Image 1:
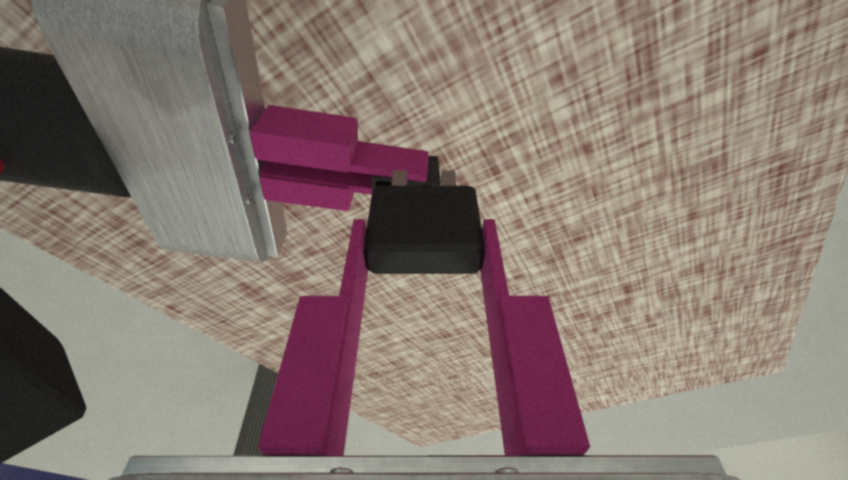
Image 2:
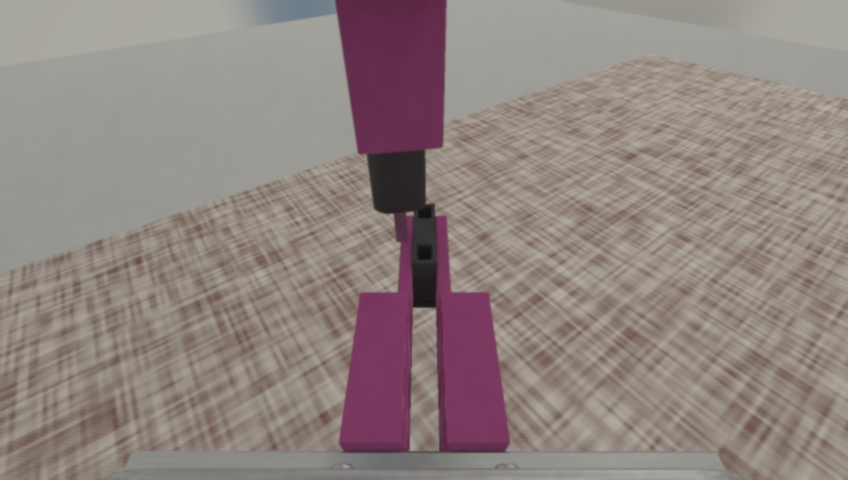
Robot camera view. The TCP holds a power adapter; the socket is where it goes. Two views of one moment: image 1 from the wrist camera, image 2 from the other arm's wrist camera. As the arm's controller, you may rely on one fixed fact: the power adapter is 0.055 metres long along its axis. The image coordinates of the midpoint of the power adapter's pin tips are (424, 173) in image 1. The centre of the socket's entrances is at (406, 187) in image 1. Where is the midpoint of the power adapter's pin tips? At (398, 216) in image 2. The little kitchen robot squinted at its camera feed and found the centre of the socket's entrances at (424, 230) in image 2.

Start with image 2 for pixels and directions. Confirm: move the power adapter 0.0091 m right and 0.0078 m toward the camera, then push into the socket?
No. Twist the power adapter 8 degrees clockwise, as seen from its tail end. Then make that move, and slide it straight in.
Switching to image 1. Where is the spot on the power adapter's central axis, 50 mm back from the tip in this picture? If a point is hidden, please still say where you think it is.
(424, 253)
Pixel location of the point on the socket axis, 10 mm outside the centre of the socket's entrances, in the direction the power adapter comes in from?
(406, 201)
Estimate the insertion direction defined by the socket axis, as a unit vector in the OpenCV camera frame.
[-0.03, -0.73, 0.68]
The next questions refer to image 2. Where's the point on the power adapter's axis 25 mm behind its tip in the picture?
(394, 156)
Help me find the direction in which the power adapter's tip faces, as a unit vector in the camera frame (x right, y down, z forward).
[0.01, 0.73, 0.69]
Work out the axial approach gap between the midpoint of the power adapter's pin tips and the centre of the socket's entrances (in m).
0.0006 m
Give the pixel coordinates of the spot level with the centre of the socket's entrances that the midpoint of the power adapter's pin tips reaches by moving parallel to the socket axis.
(398, 217)
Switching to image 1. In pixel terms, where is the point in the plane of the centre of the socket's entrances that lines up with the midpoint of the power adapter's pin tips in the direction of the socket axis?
(424, 172)
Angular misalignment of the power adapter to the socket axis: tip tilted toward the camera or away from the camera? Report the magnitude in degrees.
Away, 1 degree
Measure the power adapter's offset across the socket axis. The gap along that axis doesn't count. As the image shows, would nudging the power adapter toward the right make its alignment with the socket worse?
Yes
